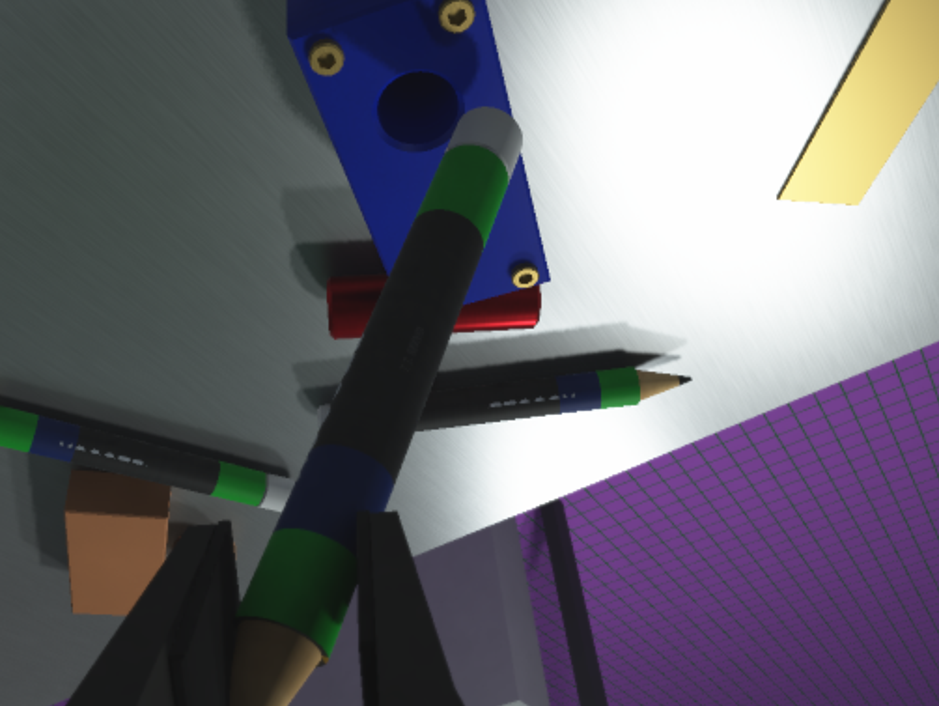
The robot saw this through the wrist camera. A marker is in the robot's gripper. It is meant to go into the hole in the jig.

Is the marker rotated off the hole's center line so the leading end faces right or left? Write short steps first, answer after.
Leading end at (490, 134)
50 mm back along its center line: (412, 322)
If it were straight, that would be at (534, 323)
The difference has a component of 119.9 px left
At about 6.47 px/mm, that's 119.9 / 6.47 = 18.5 mm
Its rear end leans asin(18.5 / 50) = 22° that way, so its leading end points right
Answer: right
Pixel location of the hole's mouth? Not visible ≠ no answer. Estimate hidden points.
(418, 112)
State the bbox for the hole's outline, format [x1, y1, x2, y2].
[377, 74, 458, 147]
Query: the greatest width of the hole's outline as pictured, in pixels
82 px
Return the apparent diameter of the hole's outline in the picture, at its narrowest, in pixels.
72 px
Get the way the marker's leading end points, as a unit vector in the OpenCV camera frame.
[0.31, -0.77, 0.56]
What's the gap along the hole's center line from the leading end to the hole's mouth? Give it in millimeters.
9.4 mm
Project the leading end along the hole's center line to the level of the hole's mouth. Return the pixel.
(483, 105)
